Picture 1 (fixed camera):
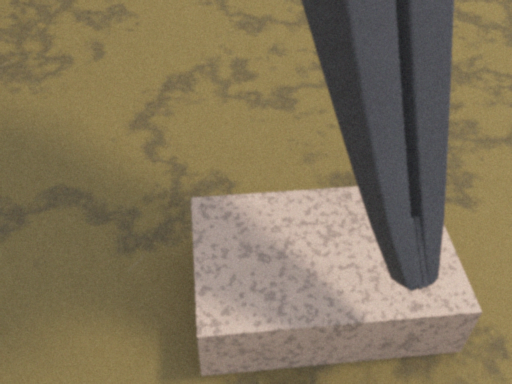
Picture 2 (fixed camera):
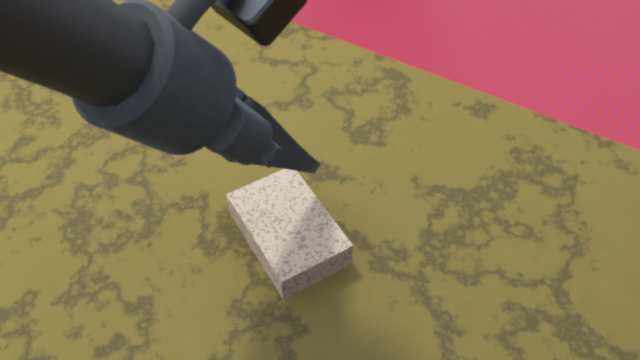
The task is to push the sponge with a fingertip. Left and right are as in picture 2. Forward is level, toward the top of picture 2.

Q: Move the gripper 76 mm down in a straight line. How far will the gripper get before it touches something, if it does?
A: About 24 mm
